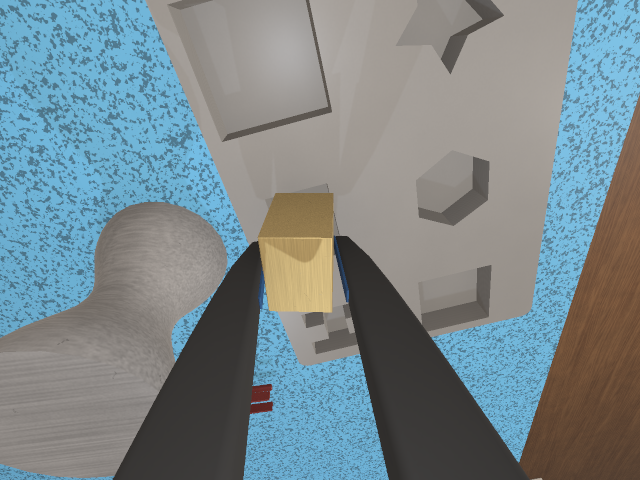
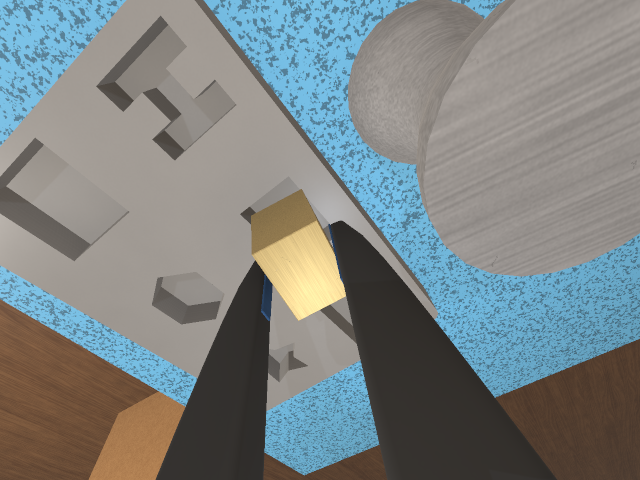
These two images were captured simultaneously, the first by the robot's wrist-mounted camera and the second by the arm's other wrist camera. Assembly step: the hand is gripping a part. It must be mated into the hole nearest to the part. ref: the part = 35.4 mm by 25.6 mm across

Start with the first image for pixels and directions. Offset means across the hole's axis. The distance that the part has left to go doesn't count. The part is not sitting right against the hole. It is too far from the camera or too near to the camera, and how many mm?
Too near to the camera, by 2.5 mm.
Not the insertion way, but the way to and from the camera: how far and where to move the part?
2.5 mm farther from the camera
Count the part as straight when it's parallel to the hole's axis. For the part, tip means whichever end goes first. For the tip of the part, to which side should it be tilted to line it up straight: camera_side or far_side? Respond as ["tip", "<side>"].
["tip", "far_side"]
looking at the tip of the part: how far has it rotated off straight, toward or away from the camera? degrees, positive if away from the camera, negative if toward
-2°
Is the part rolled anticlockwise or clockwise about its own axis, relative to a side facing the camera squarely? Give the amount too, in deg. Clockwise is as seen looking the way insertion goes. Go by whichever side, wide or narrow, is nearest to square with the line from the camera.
11° anticlockwise
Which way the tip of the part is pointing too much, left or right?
It points too much to the right.
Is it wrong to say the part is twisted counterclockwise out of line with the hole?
Yes
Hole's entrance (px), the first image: (306, 227)
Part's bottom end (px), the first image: (306, 227)
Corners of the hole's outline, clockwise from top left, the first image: (264, 199), (327, 183), (343, 252), (289, 266)
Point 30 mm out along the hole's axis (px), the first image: (310, 263)
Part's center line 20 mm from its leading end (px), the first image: (302, 251)
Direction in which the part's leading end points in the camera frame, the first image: [0.05, -0.54, 0.84]
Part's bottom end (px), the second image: (294, 233)
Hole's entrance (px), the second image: (291, 224)
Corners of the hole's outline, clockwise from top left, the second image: (239, 214), (288, 176), (339, 234), (293, 265)
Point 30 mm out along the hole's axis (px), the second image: (292, 261)
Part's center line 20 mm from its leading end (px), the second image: (300, 253)
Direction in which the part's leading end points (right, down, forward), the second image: [-0.20, -0.44, 0.88]
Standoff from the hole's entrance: 4.3 mm
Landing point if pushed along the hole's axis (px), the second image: (294, 228)
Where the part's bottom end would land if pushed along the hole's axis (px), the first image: (305, 223)
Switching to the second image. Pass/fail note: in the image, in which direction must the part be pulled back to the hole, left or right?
Left
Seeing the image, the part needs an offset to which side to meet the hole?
The left
